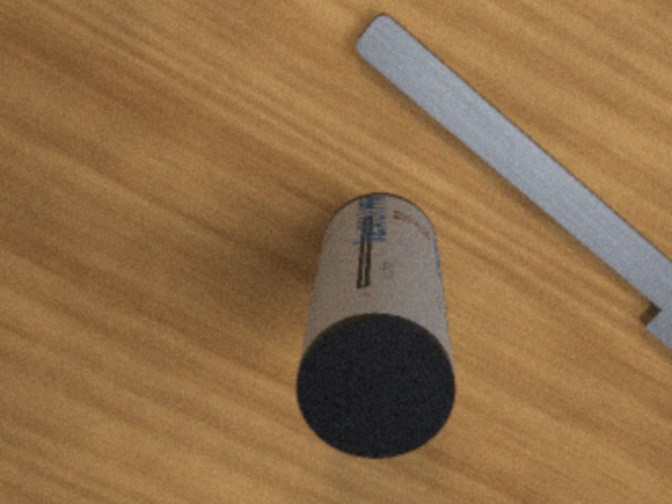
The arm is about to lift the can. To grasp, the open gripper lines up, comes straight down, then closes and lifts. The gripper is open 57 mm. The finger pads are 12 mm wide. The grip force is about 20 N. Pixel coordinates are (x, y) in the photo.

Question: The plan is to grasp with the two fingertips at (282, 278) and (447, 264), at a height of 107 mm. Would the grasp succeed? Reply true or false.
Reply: false
